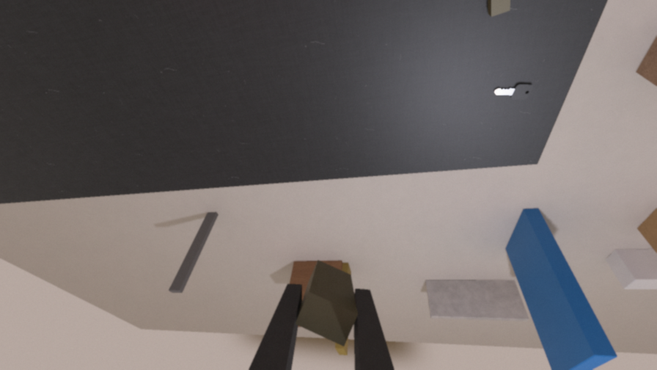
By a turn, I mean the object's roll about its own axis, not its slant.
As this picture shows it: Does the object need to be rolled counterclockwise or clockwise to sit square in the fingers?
Counterclockwise

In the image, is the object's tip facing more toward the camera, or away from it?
Away

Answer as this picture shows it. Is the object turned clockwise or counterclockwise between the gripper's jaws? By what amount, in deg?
Clockwise, 20°

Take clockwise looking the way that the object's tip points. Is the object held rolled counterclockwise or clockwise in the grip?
Clockwise

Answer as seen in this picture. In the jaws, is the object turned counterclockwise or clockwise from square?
Clockwise
